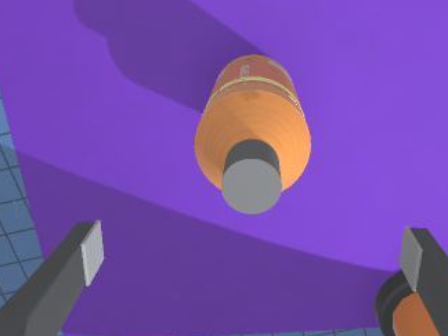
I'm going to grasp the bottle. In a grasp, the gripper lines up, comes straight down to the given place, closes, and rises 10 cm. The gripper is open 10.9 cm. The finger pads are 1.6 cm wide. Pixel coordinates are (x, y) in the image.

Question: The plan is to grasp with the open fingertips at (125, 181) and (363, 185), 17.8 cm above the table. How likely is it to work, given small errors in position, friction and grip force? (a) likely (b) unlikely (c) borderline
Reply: c
